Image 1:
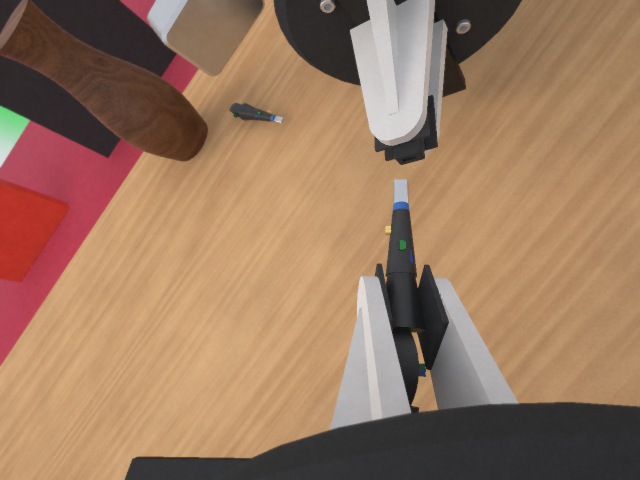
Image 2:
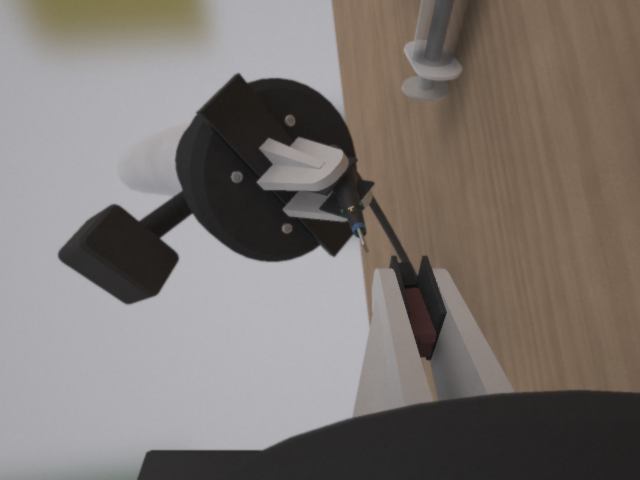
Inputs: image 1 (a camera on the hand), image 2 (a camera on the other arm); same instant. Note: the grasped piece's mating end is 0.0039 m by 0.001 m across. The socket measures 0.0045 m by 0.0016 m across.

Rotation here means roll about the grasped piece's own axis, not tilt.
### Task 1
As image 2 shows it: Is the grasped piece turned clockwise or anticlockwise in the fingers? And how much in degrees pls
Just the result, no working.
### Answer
11° clockwise
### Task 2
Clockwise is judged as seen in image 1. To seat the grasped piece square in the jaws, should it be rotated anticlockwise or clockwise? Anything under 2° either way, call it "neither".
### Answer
clockwise
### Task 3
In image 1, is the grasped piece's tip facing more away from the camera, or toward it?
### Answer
away
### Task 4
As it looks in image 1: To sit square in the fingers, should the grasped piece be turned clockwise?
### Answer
yes
